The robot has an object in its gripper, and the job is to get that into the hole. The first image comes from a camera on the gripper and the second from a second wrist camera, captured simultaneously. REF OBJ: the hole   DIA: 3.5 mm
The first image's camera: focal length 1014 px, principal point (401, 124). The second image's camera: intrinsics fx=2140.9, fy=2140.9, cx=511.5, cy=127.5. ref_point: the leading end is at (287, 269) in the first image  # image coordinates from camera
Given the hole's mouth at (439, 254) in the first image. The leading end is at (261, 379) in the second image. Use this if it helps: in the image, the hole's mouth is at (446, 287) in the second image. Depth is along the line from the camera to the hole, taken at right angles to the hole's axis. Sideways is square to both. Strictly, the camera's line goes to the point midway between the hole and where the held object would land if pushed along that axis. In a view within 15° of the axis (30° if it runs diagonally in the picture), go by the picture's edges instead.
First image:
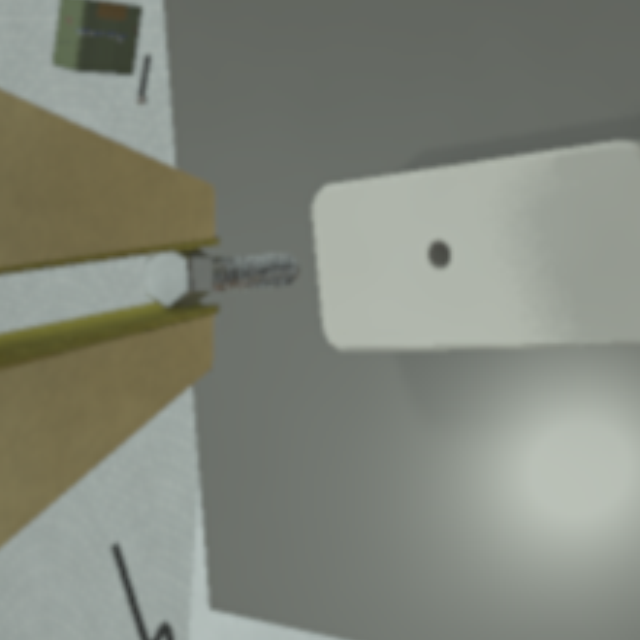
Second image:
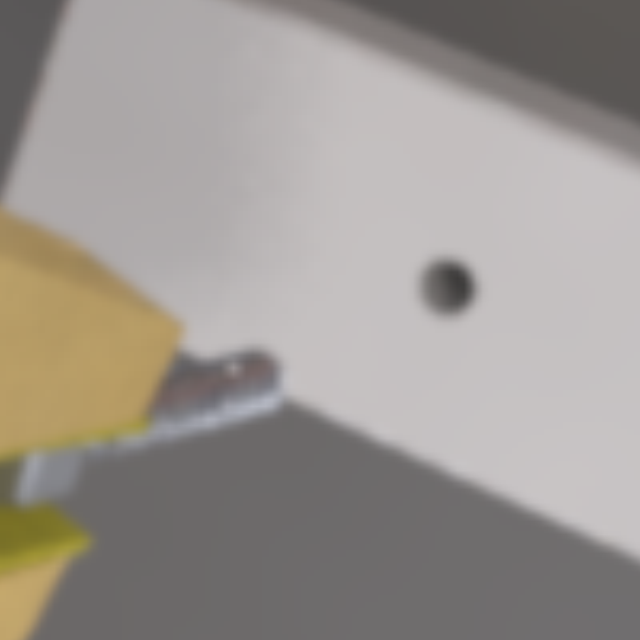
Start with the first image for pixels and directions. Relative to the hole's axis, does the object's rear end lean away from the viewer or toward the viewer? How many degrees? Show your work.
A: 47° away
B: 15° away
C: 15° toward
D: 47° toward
If it were straight, the object would be seen about 46° from end-on
It's seen about 31° from end-on
Its rear end leans 46 - 31 = 15° toward the viewer, so its leading end points away from the viewer
Answer: C

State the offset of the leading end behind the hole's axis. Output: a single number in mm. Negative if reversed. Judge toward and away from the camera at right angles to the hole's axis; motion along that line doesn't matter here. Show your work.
The first image: leading end at (287, 269), hole at (439, 254)
The second image: leading end at (261, 379), hole at (446, 287)
Let g be the gap along the axis, d the offset away from the first image's camera, and s the offset downward in the first image
s ≈ -0.4 mm
In the first image it looks 14.8 mm out along the axis: 0.6 g + 0.8 d = 14.8
In the second image it looks 9.5 mm out along the axis: 0.31 g - 0.58 d - 0.76 s = 9.5
Solving: g = 26.7 mm, d = -1.6 mm
Answer: -1.6
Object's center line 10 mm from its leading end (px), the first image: (227, 273)
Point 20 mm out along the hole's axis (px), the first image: (323, 269)
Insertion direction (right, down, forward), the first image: [0.63, 0.02, 0.78]
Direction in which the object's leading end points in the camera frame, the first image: [0.42, 0.10, 0.90]
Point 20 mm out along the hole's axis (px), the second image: (339, 355)
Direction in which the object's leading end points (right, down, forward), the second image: [0.46, -0.03, 0.89]
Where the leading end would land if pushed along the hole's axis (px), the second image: (420, 284)
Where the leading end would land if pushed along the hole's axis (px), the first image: (449, 249)
